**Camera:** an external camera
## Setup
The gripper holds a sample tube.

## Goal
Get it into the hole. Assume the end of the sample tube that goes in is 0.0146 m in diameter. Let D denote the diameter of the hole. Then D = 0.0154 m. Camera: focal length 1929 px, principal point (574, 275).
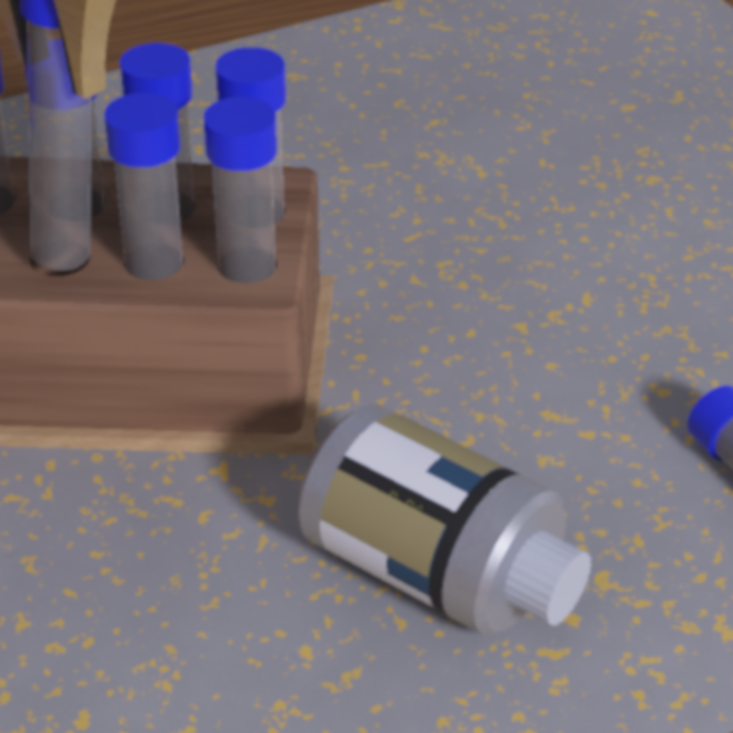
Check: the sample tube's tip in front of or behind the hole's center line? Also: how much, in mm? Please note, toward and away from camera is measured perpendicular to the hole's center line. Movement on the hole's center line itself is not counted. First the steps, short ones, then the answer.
Bottom at (60, 255), hole at (59, 258)
Gap along the axis ≈ 3.7 mm
Pushed straight in, it lands at (62, 266)
Its miss has a component of 8.6 px toward the viewer
Scale that way ≈ 2.32 px/mm
Offset = 8.6 / 2.32 = 3.7 mm
Answer: in front, 3.7 mm
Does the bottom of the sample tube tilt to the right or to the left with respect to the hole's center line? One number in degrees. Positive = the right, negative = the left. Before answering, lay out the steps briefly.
Bottom at (60, 255)
50 mm back along its center line: (59, 90)
If it were straight, that would be at (40, 89)
The difference has a component of 19.2 px to the right
At about 4.3 px/mm, that's 19.2 / 4.3 = 4.5 mm
Its top leans asin(4.5 / 50) = 5° that way, so its bottom points to the left
Answer: -5
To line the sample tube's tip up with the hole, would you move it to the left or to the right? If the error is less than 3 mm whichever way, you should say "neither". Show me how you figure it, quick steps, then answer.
Bottom at (60, 255), hole at (59, 258)
Gap along the axis ≈ 3.7 mm
Pushed straight in, it lands at (62, 266)
Its miss has a component of 1.2 px to the right
Scale that way ≈ 4.01 px/mm
Offset = 1.2 / 4.01 = 0.3 mm
Answer: neither
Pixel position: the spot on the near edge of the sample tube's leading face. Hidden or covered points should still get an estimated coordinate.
(62, 271)
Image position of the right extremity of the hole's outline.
(90, 255)
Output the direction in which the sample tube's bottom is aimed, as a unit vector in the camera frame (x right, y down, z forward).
[-0.15, 0.79, 0.60]
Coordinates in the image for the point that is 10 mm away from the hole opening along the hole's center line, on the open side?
(56, 227)
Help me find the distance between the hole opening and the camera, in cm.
51.6 cm
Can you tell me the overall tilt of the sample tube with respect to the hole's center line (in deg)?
5 degrees
